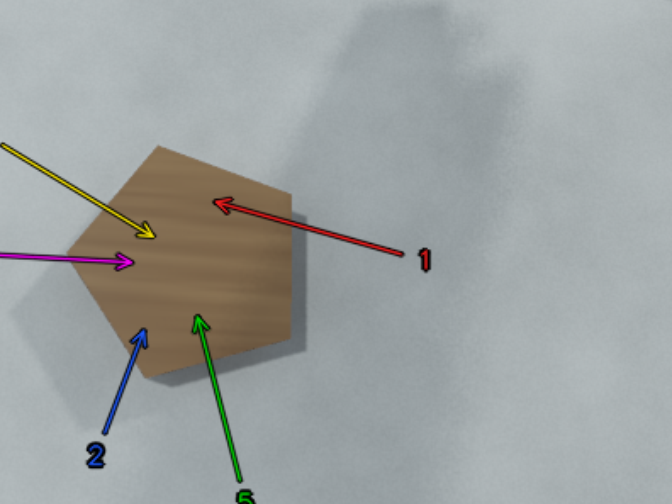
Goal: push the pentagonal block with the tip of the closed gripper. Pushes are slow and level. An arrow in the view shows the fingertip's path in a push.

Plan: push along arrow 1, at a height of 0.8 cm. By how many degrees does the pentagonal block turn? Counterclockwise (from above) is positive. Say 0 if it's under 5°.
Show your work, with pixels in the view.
The push goes from (401, 254) to (216, 202).
In the view, it goes mostly left.
The center of mass is at (188, 265).
The push's line passes above the center of mass.
Pushing left, above the center of mass, turns it counterclockwise.
Answer: 32
